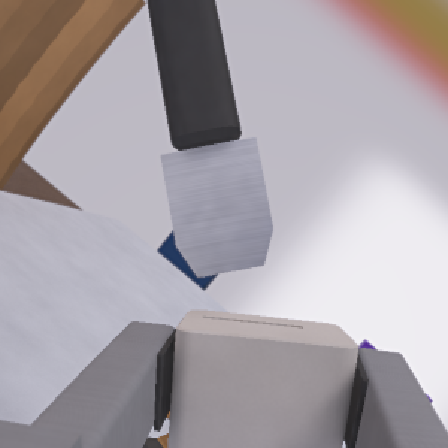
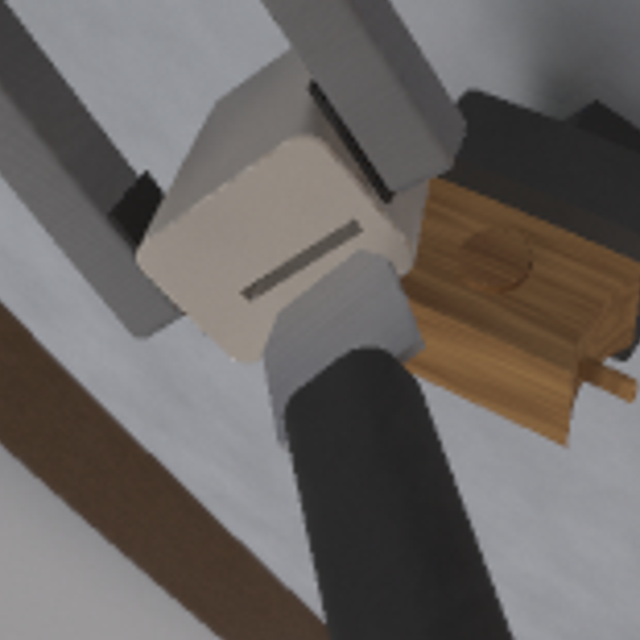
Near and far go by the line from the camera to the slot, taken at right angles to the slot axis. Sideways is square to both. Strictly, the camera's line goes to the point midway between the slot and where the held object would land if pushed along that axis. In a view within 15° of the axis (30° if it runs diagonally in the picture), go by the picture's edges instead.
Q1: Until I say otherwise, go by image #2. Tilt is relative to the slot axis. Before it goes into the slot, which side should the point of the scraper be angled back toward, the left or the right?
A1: It should be angled back toward the right.
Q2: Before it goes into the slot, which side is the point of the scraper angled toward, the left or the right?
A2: It's angled toward the left.
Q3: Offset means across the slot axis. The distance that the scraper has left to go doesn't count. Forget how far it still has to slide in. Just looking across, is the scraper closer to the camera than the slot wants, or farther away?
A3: closer
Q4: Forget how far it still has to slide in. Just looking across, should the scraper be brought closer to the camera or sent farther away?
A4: farther away
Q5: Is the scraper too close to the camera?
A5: Yes.
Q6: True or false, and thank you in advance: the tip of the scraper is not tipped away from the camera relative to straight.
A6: False
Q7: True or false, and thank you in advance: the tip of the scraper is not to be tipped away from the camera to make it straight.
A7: True
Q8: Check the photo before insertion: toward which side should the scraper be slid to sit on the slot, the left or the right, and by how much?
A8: The left, 3.8 mm
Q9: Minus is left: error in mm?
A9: 3.8 mm
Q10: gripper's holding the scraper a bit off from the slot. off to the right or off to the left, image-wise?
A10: to the right
